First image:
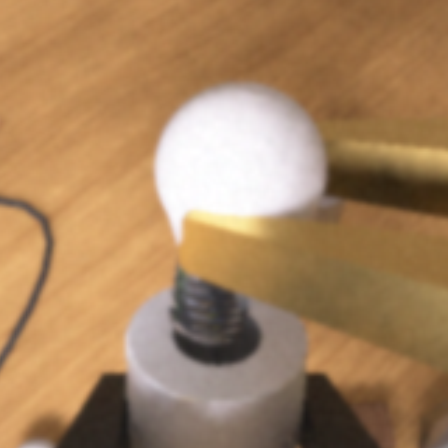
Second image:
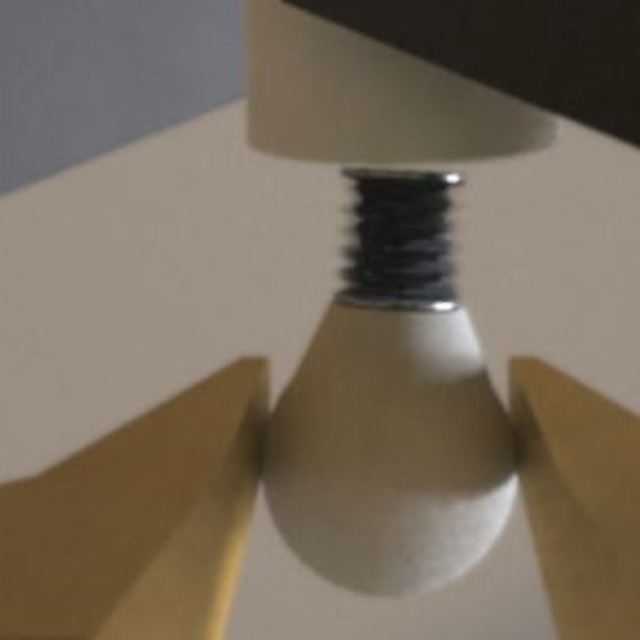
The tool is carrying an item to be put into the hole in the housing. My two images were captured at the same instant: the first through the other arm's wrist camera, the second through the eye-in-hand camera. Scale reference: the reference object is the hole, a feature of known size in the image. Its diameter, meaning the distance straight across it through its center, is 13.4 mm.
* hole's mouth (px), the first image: (217, 334)
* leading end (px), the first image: (206, 319)
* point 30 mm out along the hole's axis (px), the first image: (222, 159)
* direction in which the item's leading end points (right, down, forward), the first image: [-0.17, 0.88, 0.44]
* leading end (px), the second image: (403, 170)
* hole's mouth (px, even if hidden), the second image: (403, 143)
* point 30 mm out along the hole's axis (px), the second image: (404, 471)
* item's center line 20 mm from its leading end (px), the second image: (392, 394)
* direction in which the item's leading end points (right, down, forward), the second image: [0.05, -1.00, 0.02]
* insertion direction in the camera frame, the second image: [-0.01, -0.99, -0.13]
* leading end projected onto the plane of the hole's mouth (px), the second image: (403, 141)
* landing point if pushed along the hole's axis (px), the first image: (205, 332)
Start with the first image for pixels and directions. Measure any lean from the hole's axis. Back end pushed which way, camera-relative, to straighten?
Toward the camera.
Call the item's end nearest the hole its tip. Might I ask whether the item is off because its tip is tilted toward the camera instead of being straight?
Yes
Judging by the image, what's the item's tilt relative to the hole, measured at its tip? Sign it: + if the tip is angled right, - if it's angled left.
-9°
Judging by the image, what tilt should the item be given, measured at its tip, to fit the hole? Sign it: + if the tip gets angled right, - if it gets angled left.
9°
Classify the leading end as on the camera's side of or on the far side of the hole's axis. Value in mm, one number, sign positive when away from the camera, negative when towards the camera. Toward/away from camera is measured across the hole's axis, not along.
0.2
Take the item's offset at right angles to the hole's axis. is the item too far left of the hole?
yes
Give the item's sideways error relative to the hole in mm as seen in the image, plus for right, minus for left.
-1.7 mm
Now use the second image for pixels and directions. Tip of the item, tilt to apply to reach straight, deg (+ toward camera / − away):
9°
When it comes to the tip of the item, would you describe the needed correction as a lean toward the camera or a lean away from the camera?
Toward
